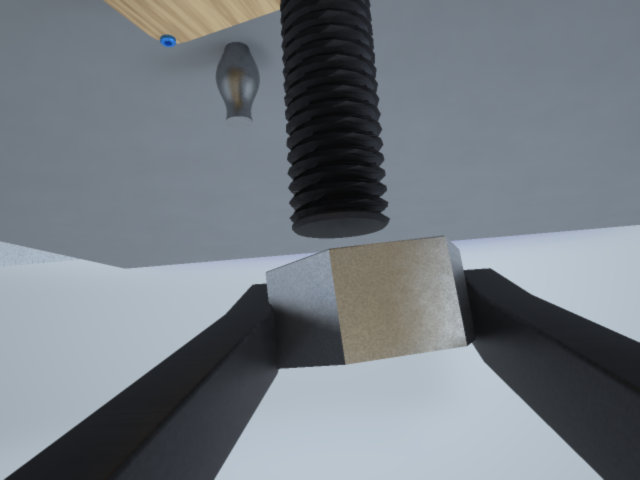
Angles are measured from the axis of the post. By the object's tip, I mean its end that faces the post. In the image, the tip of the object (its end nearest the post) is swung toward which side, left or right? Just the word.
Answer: left

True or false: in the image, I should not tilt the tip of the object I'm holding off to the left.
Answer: True

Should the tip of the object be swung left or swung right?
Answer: It should be swung right.

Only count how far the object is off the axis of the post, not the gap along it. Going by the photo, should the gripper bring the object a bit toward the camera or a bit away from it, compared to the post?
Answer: A bit away from the camera, 6.1 mm.

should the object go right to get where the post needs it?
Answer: no

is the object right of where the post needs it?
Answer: yes
